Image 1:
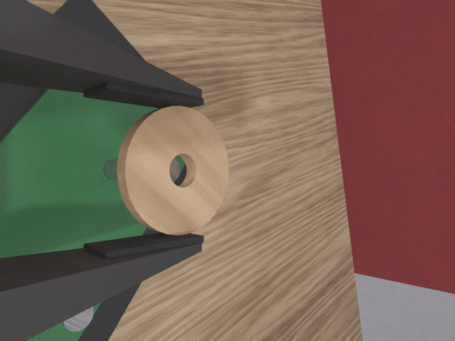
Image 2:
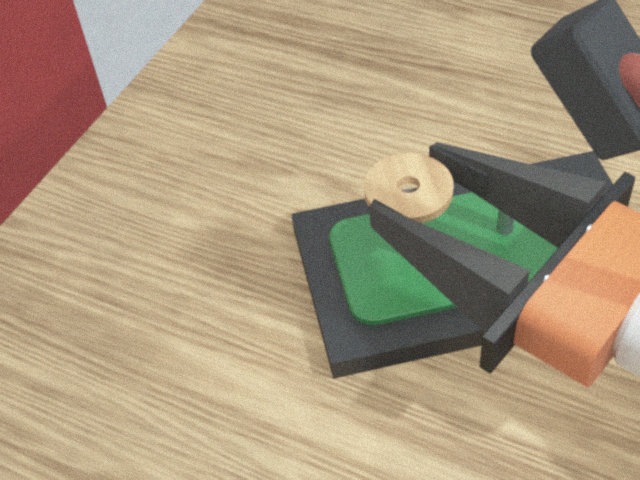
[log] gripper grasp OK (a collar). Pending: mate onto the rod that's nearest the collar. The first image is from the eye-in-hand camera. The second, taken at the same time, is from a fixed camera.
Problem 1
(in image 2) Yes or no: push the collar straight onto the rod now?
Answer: Yes. It's lined up and straight, so guide it straight on.
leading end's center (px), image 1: (173, 170)
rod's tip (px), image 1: (170, 169)
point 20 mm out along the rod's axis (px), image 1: (210, 169)
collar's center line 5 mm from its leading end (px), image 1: (183, 170)
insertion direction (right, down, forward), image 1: [-0.71, 0.00, 0.71]
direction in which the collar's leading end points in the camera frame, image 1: [-0.71, 0.00, 0.71]
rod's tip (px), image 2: (407, 195)
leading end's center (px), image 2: (408, 191)
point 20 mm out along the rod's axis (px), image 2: (407, 165)
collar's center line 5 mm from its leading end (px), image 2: (408, 184)
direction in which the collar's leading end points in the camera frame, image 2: [0.07, 0.65, 0.76]
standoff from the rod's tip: 2.0 mm
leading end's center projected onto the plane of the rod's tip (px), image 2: (408, 194)
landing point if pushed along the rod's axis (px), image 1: (170, 170)
